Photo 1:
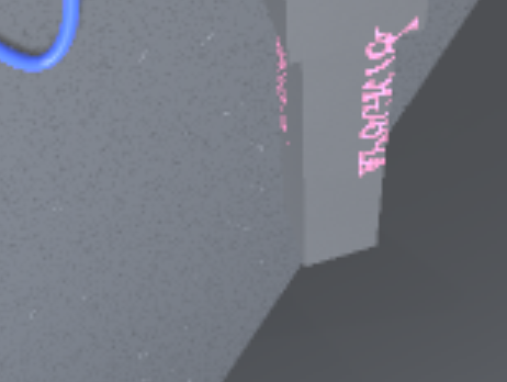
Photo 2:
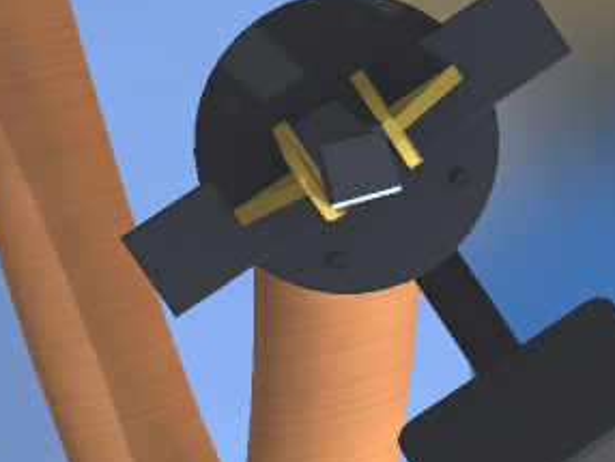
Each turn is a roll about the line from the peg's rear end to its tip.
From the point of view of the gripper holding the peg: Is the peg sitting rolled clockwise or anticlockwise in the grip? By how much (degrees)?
anticlockwise, 18°

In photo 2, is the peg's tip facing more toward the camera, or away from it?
toward
